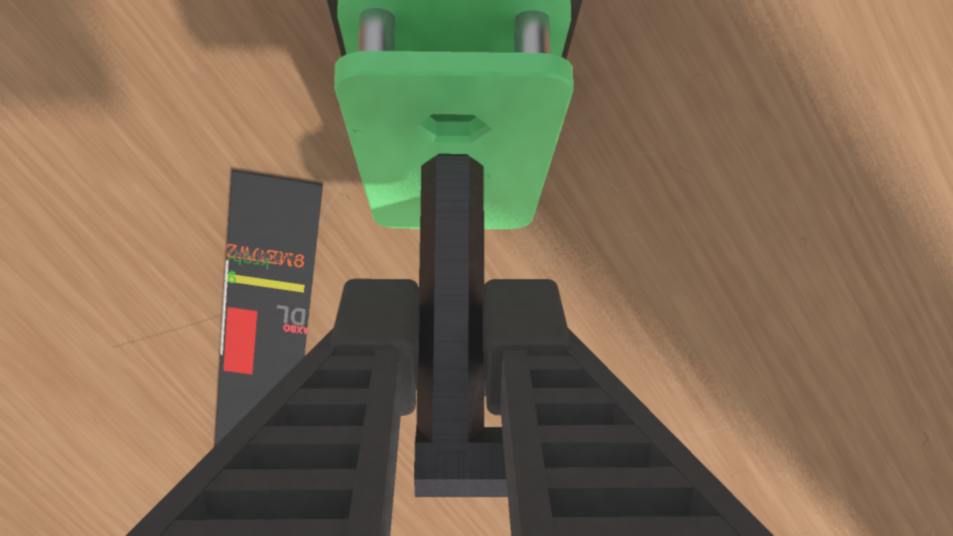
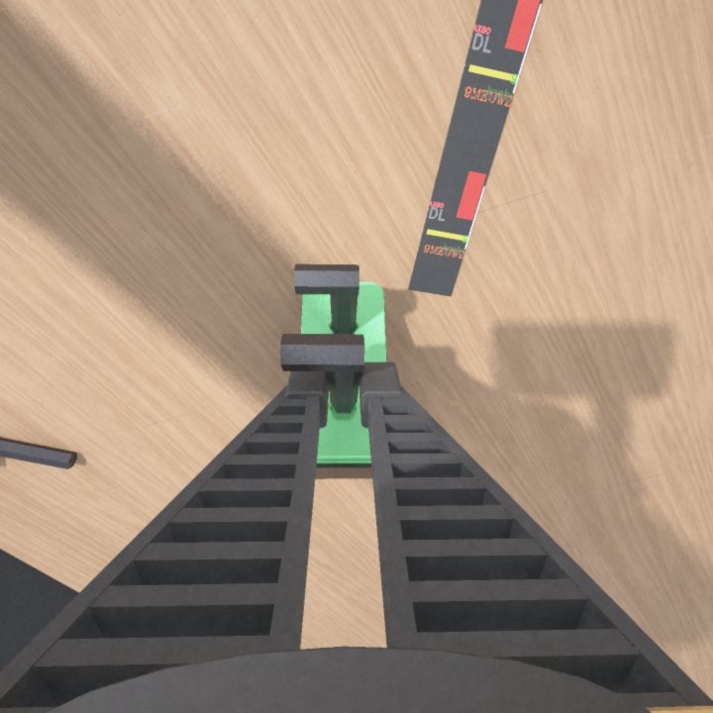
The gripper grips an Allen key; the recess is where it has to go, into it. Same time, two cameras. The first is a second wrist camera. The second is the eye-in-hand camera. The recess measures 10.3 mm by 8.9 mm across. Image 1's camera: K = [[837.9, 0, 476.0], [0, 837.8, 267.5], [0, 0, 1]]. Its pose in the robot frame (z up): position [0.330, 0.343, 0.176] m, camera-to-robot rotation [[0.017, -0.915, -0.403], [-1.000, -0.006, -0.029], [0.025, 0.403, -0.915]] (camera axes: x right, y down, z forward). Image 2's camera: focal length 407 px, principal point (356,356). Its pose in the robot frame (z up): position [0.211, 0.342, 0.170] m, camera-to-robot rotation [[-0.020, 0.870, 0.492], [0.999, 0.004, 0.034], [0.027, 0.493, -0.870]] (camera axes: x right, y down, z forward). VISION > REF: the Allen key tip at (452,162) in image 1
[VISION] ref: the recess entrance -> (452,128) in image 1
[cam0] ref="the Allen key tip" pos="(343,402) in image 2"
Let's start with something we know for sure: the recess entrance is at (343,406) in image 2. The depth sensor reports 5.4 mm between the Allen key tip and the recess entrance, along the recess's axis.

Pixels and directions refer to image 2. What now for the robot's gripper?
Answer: It's lined up and straight, so push it straight in.
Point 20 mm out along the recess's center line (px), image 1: (452,257)
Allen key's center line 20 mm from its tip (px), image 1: (451,293)
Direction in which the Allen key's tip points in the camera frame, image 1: [0.00, -0.97, 0.24]
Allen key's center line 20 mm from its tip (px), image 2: (344,383)
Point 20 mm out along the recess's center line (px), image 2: (343,389)
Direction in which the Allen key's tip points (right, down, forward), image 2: [-0.04, 0.38, 0.92]
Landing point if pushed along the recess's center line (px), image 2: (343,406)
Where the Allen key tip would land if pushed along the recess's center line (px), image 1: (452,129)
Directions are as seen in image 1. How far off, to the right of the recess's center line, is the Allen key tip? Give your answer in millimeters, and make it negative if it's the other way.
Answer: 0.0
